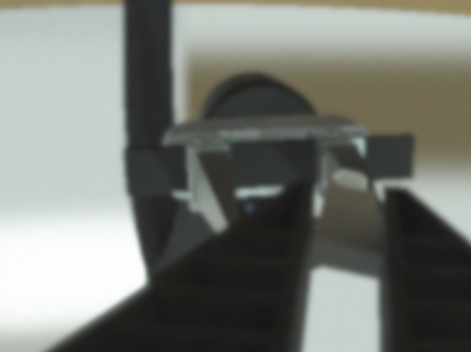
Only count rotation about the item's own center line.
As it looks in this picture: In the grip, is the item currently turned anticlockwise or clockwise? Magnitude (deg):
11° clockwise
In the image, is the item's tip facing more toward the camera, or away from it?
away
